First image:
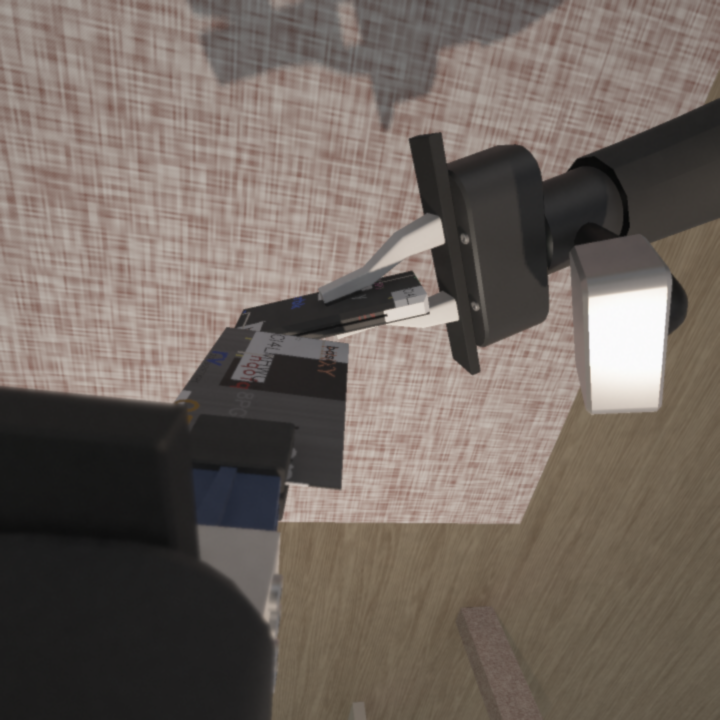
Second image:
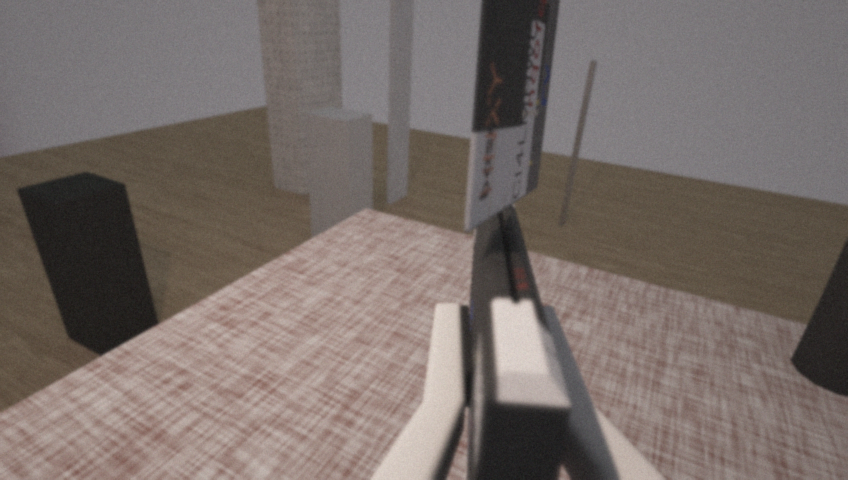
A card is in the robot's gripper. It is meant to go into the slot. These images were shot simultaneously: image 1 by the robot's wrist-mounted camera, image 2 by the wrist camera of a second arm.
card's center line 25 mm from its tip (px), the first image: (278, 363)
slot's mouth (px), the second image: (505, 239)
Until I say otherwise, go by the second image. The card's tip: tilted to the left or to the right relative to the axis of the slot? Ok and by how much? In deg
left, 1 deg
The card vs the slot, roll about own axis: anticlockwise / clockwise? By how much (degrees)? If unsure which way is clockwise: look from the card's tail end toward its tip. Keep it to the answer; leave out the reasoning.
clockwise, 21 deg
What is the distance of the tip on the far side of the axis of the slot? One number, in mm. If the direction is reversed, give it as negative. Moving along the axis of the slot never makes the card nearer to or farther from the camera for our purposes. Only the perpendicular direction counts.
17.4
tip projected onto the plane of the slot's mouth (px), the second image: (507, 213)
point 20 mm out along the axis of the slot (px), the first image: (327, 349)
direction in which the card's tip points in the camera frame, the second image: [-0.05, 0.95, 0.30]
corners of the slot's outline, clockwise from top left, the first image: (270, 340), (384, 314), (385, 316), (271, 342)
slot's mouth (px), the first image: (327, 328)
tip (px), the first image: (288, 335)
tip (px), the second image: (508, 206)
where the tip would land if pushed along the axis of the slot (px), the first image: (288, 334)
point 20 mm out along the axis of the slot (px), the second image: (514, 139)
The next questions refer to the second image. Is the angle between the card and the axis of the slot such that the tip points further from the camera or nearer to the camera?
nearer
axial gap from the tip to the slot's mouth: 1.9 mm
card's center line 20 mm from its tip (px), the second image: (517, 118)
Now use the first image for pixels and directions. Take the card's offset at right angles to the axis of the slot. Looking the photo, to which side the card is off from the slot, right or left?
Left
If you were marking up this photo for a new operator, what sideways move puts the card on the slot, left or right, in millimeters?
Right, 16.7 mm
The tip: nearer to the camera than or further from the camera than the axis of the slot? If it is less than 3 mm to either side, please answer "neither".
further
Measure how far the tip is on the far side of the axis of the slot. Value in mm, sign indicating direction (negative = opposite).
4.8
